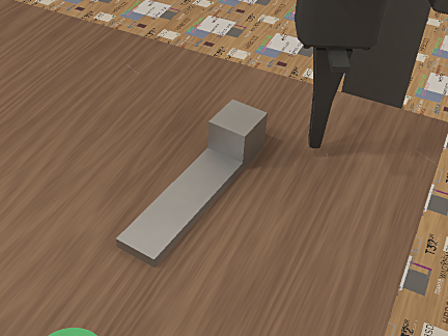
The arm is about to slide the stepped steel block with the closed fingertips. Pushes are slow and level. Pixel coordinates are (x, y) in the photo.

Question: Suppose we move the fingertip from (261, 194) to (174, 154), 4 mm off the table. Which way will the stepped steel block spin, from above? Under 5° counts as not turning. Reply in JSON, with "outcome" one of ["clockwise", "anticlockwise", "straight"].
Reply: {"outcome": "clockwise"}
